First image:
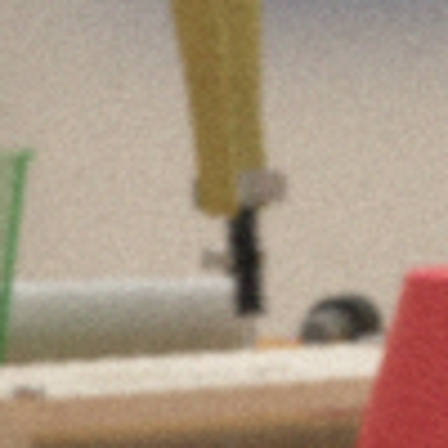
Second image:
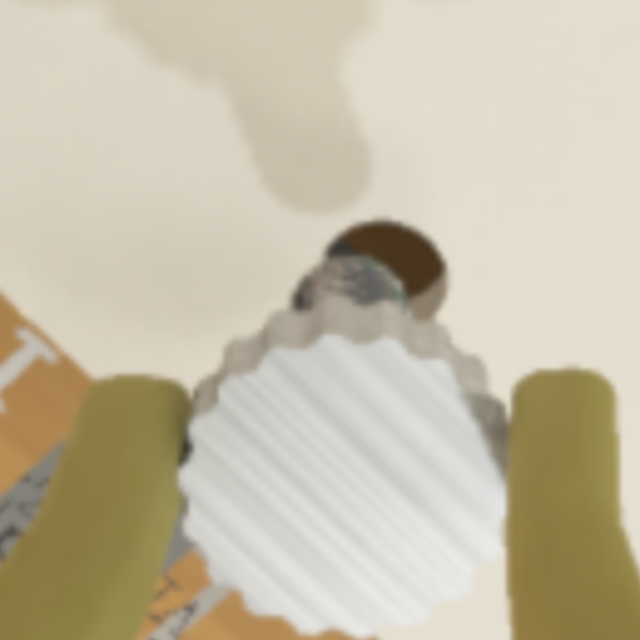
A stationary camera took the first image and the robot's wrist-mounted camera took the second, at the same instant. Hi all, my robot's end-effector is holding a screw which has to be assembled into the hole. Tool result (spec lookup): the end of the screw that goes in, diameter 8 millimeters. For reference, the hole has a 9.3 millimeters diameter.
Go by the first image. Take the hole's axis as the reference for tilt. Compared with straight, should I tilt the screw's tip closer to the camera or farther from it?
Farther from the camera.
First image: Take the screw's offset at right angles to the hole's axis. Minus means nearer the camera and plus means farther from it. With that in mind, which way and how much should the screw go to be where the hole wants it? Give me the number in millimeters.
+0.8 mm
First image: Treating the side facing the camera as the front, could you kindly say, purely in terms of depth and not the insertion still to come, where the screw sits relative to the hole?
In front of it
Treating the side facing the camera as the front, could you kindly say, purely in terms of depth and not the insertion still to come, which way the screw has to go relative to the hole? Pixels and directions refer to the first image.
Toward the back
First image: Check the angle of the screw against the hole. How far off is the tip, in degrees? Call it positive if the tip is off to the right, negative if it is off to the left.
+4°
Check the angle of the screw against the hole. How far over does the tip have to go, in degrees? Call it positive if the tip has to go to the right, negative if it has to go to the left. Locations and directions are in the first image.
-4°
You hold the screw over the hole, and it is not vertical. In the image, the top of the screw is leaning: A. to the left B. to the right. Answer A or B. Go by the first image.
A
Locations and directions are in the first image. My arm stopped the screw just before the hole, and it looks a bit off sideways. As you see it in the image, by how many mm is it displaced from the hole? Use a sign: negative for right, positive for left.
+3.1 mm
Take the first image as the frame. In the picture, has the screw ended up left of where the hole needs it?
Yes
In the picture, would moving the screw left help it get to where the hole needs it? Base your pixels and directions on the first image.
No
